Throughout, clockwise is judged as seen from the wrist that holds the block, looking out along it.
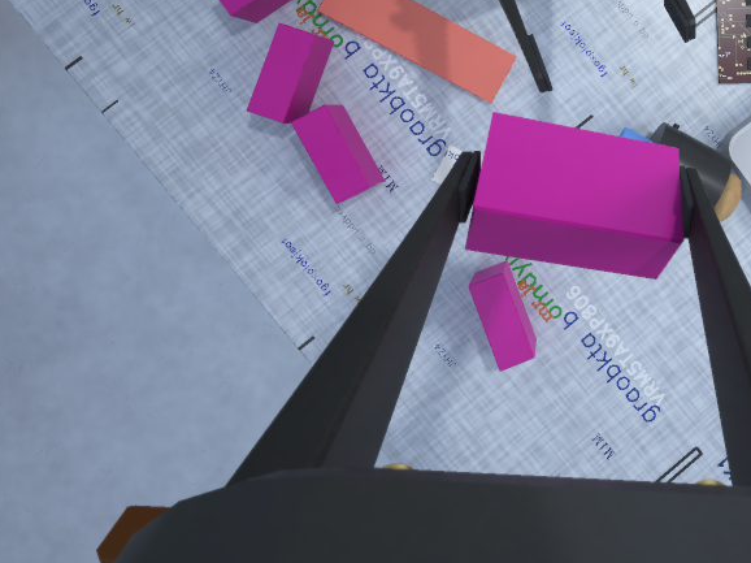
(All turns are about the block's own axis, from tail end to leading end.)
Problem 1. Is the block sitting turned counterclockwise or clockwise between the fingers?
Clockwise

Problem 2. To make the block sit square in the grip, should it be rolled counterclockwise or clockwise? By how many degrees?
Counterclockwise, 10 degrees
